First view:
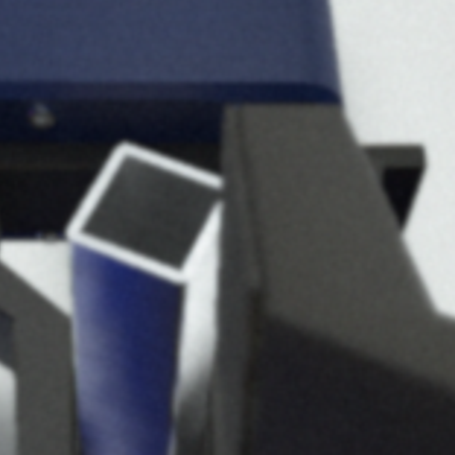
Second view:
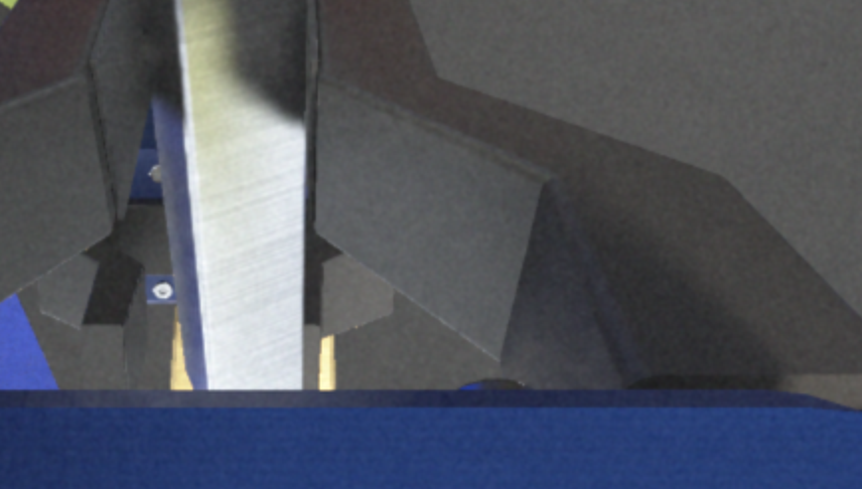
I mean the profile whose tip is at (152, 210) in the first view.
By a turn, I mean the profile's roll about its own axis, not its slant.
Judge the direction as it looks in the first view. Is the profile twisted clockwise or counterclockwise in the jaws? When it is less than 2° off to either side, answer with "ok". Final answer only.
Clockwise

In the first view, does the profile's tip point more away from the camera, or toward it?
Toward

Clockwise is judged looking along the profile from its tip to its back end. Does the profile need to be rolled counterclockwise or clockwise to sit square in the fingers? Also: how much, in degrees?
25° counterclockwise

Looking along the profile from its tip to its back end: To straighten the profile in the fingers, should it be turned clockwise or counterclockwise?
Counterclockwise
